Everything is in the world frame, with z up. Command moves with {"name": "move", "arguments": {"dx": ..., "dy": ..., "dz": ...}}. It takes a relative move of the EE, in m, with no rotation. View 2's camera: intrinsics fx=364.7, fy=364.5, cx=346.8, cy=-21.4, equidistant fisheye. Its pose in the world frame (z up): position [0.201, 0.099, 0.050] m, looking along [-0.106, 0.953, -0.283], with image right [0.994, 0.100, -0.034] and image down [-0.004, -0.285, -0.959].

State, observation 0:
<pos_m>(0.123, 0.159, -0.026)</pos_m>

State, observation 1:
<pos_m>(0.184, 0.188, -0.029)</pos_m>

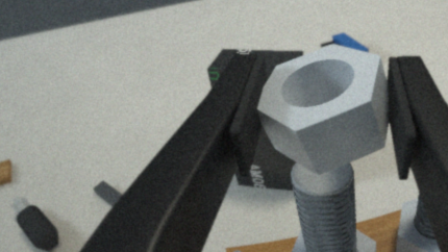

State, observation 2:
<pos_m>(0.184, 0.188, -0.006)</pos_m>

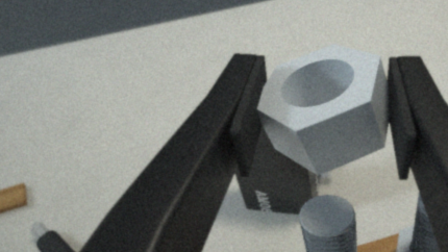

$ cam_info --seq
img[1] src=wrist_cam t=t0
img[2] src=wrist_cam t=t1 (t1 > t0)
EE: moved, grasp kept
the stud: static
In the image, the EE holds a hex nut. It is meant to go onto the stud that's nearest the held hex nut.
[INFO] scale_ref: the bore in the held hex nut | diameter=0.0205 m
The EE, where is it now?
(0.184, 0.188, -0.006)

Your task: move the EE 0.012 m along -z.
{"name": "move", "arguments": {"dx": 0.000, "dy": 0.000, "dz": -0.012}}
